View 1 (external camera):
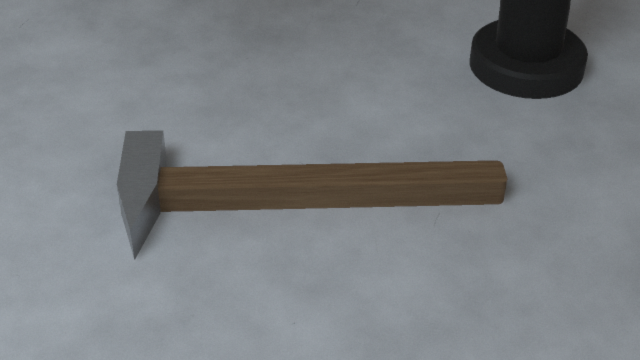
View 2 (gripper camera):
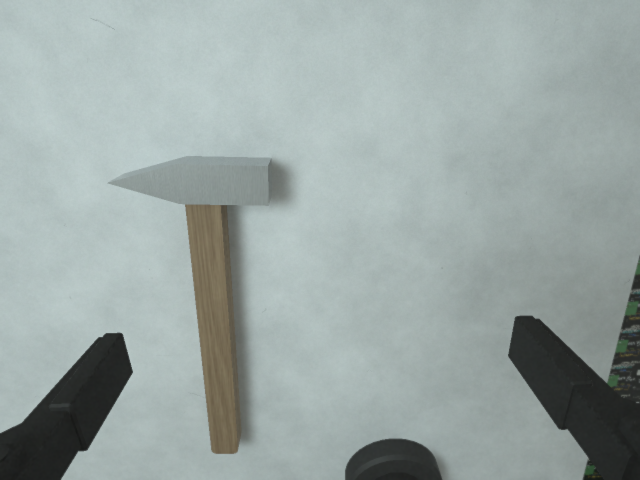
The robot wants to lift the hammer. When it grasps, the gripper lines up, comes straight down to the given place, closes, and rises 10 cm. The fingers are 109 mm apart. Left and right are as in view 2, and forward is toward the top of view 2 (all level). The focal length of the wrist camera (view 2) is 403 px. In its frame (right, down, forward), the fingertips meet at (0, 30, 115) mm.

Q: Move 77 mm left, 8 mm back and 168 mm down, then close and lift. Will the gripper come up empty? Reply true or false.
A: false

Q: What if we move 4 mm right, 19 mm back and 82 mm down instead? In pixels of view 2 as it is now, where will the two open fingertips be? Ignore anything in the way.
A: (213, 277) and (435, 268)

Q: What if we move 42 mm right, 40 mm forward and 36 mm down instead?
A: (279, 182) and (608, 169)

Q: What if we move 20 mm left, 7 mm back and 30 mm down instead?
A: (109, 315) and (413, 302)

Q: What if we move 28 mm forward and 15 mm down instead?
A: (132, 241) and (504, 226)

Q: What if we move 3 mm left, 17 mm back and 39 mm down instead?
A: (169, 323) and (448, 311)

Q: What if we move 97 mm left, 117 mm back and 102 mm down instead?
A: (74, 401) and (248, 393)

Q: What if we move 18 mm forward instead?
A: (116, 298) and (522, 281)
